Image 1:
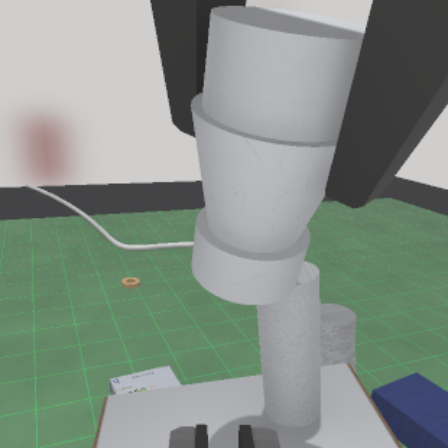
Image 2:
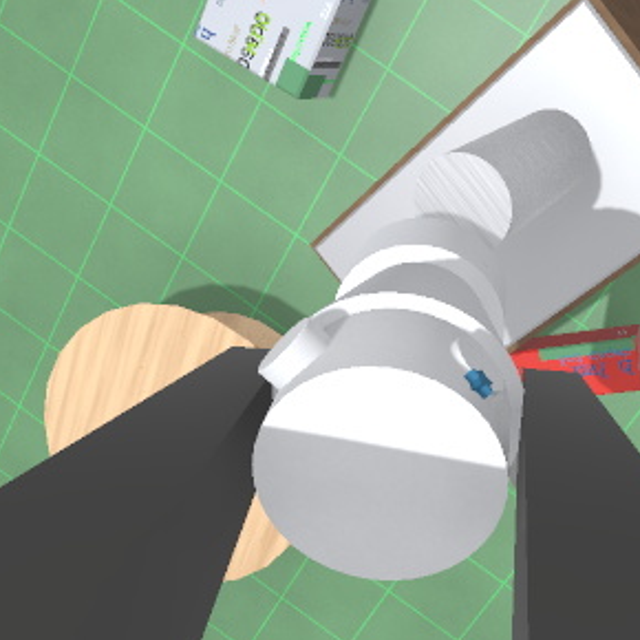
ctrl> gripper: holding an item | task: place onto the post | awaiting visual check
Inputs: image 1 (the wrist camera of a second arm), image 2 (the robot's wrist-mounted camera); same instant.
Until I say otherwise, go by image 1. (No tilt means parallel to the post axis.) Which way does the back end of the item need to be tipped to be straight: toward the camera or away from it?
The back end needs to be tipped away from the camera.
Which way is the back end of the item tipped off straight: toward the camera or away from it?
The back end is tipped toward the camera.
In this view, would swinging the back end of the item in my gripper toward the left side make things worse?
No
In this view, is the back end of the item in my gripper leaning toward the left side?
No
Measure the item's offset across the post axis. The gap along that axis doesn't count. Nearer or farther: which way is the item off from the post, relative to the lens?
Nearer
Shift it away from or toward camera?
Away
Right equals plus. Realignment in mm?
10.5 mm
